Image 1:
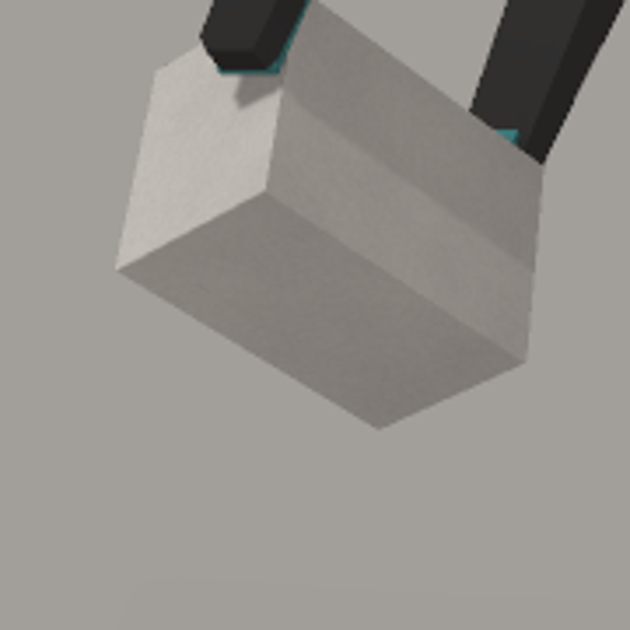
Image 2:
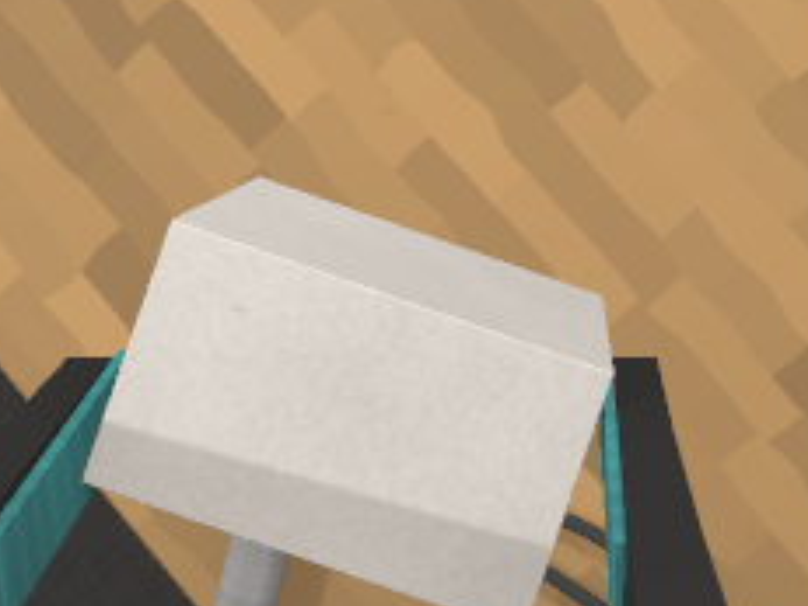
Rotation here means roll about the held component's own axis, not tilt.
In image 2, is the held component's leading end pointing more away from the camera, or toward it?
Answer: away
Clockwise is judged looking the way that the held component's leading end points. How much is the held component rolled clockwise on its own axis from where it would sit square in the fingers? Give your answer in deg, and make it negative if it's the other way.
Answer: 19
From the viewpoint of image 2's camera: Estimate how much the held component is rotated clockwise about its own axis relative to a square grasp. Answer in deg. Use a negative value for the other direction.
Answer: 19
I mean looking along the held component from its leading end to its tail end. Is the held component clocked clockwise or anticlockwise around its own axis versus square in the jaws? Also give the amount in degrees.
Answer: 19 deg anticlockwise
